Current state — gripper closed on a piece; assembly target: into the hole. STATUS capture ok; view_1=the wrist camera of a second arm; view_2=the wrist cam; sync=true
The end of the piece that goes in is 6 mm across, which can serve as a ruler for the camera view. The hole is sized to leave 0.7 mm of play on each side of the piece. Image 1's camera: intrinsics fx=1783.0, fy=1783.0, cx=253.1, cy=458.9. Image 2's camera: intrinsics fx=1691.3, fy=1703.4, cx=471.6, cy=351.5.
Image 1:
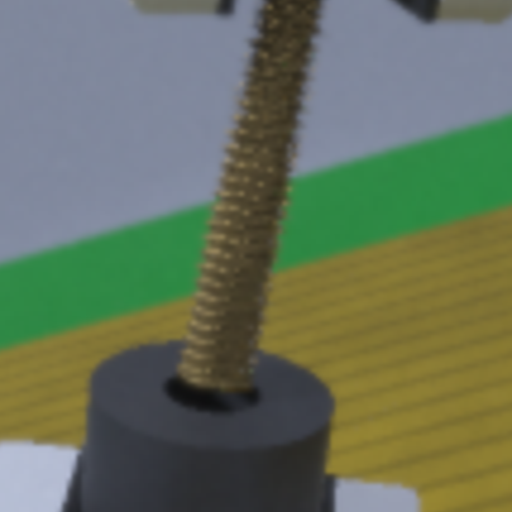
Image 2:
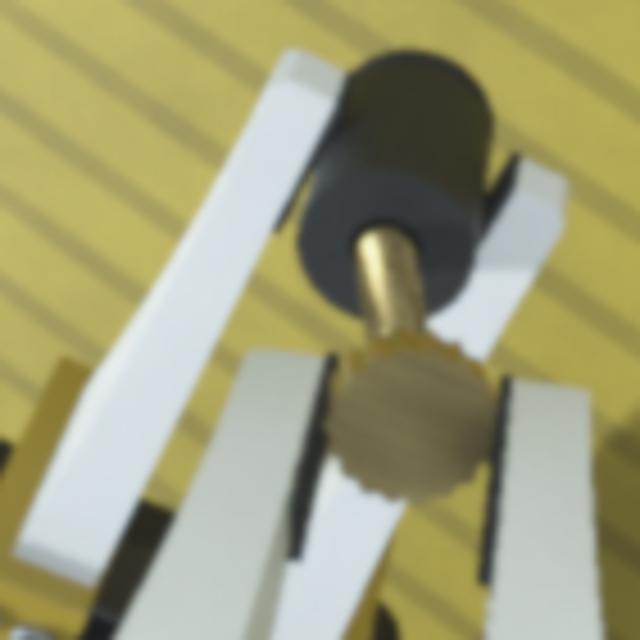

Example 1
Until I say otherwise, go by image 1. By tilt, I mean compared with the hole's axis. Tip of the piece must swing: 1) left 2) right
2
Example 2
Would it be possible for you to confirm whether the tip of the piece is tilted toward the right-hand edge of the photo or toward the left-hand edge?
It is tilted toward the left-hand edge.
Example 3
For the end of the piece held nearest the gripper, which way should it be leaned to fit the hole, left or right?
left
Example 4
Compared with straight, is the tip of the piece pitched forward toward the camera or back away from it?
The tip is pitched forward toward the camera.
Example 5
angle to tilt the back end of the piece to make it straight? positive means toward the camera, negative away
+13°
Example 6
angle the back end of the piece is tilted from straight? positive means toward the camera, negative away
-13°
